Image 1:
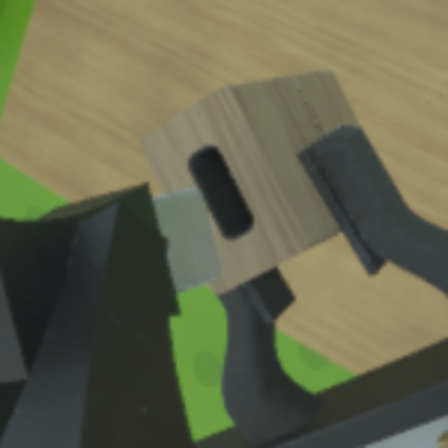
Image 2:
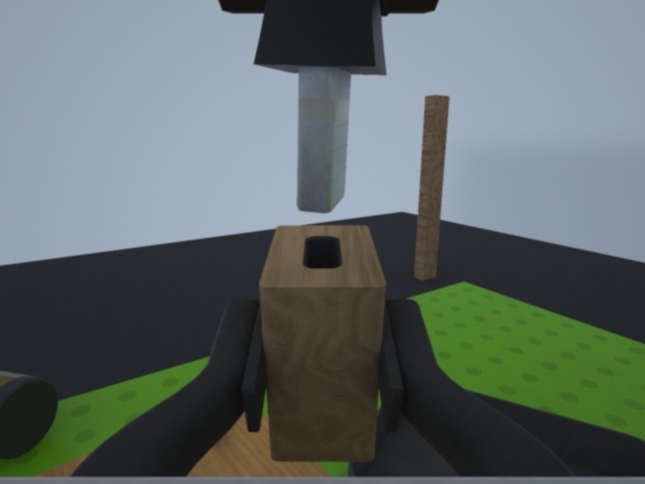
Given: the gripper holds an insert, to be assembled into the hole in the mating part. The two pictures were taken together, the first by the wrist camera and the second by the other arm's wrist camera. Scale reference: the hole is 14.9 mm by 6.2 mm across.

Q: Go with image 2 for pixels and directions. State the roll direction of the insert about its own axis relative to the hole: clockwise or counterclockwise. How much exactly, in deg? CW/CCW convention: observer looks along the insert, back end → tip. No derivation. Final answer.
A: 13° clockwise
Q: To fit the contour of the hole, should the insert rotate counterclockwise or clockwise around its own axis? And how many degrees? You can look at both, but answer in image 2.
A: 13° counterclockwise
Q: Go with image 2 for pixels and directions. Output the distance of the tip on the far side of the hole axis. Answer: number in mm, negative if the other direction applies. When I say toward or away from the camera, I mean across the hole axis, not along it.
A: -5.0
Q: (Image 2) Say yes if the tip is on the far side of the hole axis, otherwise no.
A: No
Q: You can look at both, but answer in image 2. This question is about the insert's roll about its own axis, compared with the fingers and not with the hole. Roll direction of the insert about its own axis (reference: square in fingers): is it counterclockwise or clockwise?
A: Clockwise
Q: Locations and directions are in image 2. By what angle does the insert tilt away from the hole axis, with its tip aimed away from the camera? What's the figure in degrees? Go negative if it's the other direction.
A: -3
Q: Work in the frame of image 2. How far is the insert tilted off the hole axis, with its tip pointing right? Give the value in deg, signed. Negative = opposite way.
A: -2
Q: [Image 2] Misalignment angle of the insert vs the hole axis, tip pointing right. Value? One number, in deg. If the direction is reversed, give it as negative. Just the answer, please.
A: -2
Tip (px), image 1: (197, 235)
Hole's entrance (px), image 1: (220, 192)
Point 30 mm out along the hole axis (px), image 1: (107, 231)
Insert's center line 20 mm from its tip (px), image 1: (119, 258)
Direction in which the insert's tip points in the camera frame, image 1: [0.39, -0.11, 0.91]
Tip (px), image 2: (322, 202)
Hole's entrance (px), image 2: (322, 250)
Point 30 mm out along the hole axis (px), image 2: (322, 83)
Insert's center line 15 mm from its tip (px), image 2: (325, 110)
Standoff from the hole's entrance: 11.2 mm
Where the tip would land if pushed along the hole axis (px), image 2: (322, 261)
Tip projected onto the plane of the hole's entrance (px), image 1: (234, 220)
